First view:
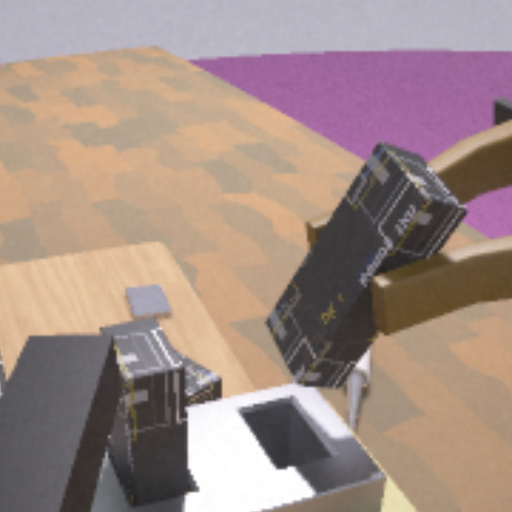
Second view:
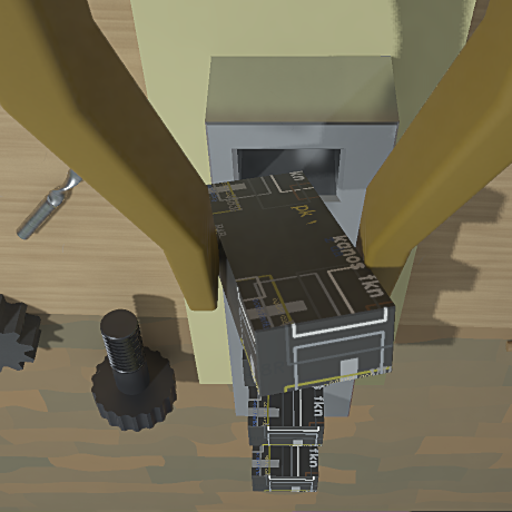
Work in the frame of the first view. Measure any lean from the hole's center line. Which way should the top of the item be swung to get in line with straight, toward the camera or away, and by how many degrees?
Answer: Away from the camera, 3°
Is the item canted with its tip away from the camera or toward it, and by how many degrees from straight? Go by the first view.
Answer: Tip away from the camera, 3°
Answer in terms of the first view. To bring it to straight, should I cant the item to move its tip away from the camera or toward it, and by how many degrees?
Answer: Tip toward the camera, 3°
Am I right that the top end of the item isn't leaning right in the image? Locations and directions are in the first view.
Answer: No
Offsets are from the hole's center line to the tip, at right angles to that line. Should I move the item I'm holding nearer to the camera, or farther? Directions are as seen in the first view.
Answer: I should move it nearer.
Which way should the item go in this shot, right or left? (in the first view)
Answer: It should go left.
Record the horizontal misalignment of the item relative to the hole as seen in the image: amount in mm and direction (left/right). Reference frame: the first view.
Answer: 3 mm right
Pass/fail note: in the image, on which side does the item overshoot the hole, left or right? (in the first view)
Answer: Right
